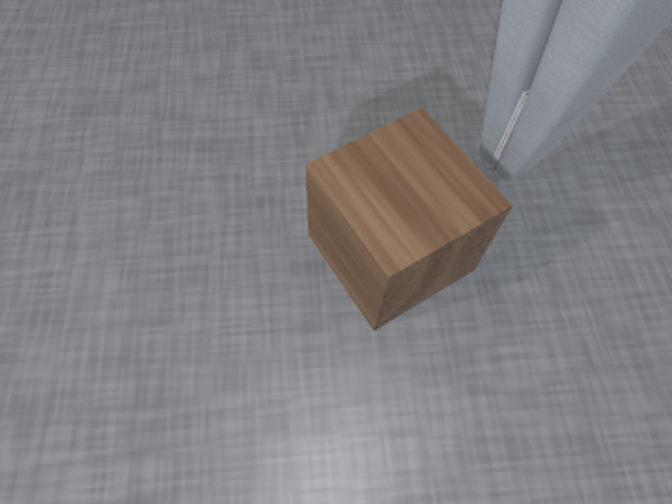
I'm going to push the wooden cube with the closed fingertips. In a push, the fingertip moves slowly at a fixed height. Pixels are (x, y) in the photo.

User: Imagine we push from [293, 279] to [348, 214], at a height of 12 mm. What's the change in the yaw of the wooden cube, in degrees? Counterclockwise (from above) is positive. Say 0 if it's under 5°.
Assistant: -18
